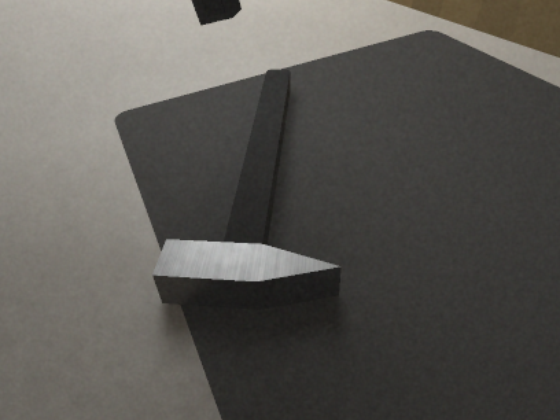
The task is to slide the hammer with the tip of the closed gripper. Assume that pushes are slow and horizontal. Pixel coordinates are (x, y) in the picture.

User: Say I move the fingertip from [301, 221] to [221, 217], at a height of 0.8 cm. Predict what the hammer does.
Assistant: It slides, and turns counterclockwise by about 45° (seen from above).
